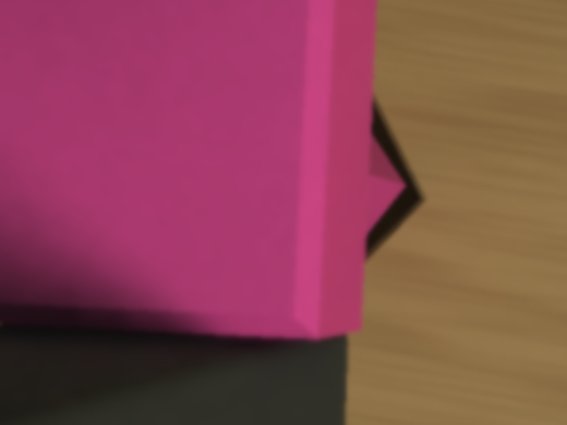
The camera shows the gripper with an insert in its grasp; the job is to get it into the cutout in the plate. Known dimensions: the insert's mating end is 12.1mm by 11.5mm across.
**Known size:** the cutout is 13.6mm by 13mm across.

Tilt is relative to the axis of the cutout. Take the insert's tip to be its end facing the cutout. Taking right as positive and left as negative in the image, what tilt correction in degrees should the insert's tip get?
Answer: 3°
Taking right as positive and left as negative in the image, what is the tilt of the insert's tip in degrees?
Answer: -3°
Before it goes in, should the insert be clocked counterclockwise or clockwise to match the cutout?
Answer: clockwise
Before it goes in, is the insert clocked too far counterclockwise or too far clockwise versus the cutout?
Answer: counterclockwise
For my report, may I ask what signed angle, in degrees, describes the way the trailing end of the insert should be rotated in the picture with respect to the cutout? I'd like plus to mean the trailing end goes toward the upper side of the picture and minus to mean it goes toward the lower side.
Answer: -2°
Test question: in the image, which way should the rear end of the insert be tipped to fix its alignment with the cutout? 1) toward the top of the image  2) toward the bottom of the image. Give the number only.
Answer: 2
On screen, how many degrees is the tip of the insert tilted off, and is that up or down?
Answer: 2°, down
